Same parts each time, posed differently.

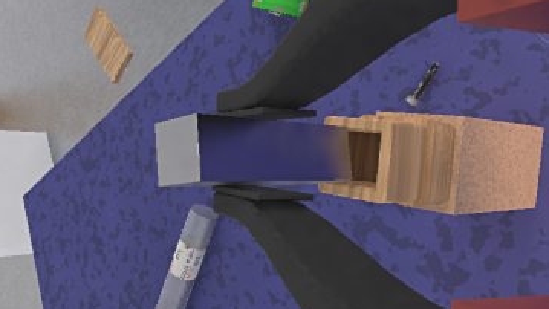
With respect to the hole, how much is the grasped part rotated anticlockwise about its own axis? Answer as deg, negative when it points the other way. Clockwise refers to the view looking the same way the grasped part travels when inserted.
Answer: 13
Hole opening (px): (353, 158)

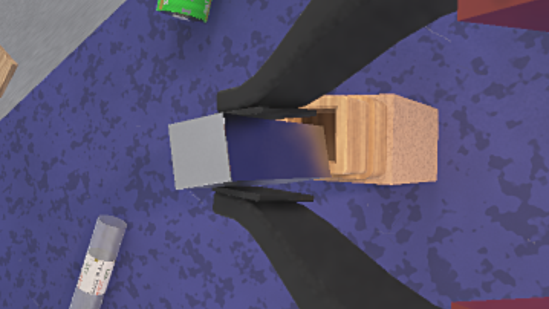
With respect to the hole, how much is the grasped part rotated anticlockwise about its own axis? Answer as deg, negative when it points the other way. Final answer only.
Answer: 11
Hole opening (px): (309, 134)

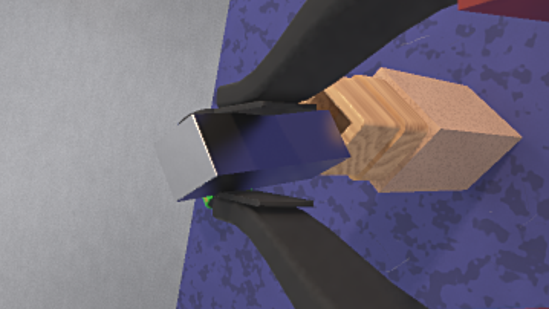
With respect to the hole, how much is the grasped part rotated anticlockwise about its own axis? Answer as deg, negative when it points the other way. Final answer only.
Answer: -18
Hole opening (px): (318, 123)

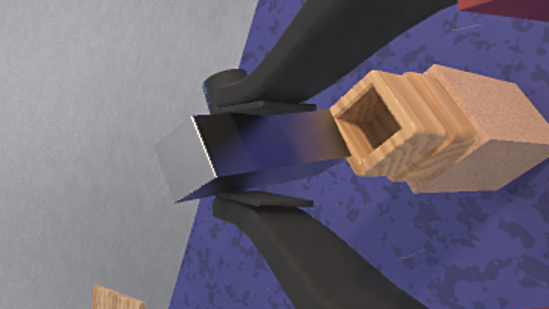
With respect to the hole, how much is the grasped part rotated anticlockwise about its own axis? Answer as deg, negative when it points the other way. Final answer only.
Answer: -10
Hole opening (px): (365, 123)

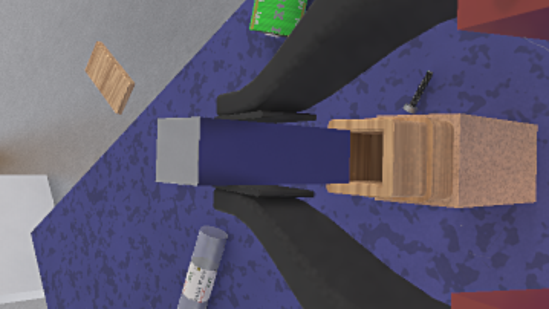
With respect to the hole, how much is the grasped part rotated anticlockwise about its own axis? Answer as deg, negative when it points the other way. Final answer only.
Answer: 0
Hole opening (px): (358, 157)

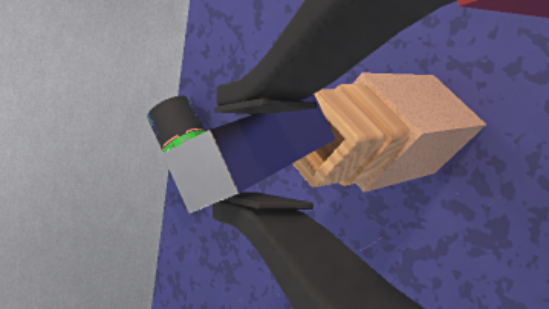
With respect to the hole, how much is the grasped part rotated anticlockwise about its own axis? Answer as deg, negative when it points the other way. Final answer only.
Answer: -23
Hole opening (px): (312, 138)

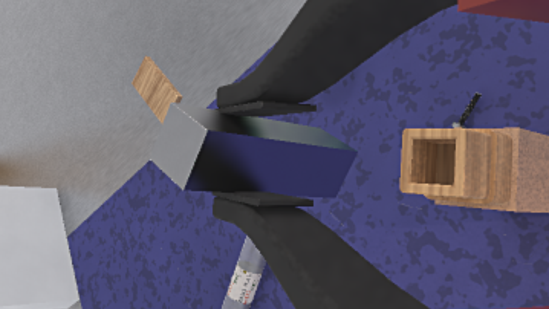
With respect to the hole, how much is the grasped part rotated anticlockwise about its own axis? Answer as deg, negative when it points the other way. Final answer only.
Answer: -26
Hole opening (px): (431, 161)

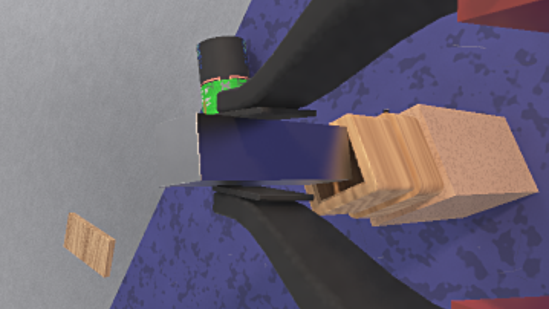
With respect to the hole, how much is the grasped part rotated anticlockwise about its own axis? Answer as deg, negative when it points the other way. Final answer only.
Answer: -15
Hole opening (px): (331, 165)
